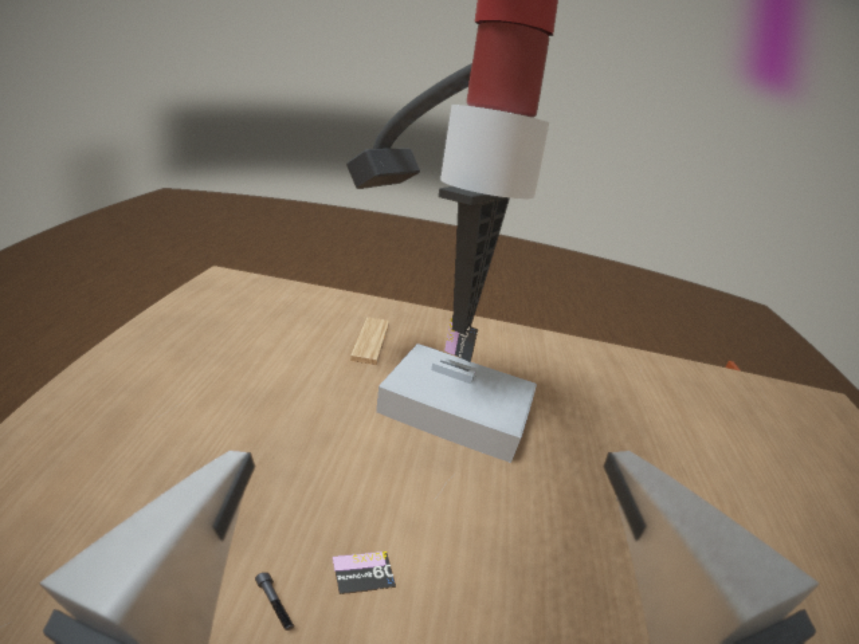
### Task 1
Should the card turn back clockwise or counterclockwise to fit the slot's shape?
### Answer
counterclockwise

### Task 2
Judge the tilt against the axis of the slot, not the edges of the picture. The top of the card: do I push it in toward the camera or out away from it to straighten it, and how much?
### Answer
Out away from the camera, 5 degrees
